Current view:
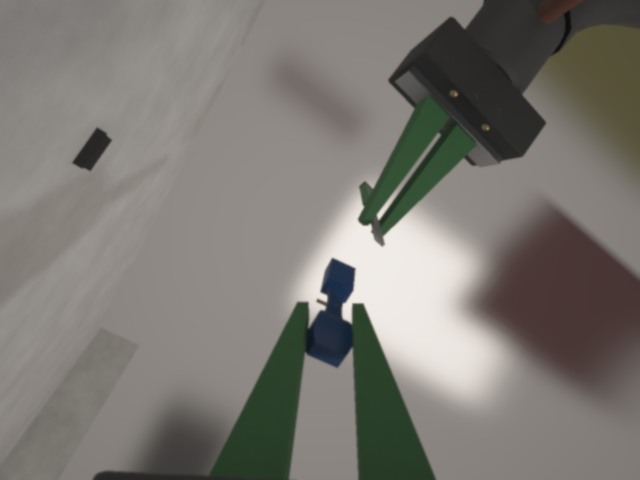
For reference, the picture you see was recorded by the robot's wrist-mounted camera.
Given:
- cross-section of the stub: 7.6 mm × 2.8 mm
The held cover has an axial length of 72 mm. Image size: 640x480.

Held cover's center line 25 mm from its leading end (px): (336, 293)
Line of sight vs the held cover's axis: 33°

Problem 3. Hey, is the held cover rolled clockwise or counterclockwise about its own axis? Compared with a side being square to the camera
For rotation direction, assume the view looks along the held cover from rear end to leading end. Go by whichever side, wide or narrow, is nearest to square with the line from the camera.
Clockwise
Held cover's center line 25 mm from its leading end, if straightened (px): (340, 290)

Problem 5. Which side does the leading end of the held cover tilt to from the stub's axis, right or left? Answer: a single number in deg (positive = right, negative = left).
+5

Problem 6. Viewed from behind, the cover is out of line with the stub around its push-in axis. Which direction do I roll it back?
Clockwise

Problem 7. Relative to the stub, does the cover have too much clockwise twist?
No.
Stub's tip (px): (379, 242)
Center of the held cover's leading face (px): (340, 269)

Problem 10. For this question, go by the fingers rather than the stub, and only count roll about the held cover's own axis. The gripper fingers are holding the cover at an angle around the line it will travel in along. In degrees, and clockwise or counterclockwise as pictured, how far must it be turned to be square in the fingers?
25 degrees, counterclockwise

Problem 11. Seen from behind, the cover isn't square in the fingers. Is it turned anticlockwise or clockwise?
clockwise

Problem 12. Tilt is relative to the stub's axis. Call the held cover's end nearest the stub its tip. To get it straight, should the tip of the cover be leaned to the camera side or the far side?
Lean it 4° to the far side.

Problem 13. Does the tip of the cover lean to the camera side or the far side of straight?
It leans to the camera side, by 4°.
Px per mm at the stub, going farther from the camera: 1.4

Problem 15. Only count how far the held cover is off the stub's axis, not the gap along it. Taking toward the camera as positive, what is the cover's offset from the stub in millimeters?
-10.5 mm

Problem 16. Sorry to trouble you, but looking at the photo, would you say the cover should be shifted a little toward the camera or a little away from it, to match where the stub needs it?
toward
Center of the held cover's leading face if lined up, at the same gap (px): (381, 249)
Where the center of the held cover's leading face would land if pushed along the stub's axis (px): (340, 261)
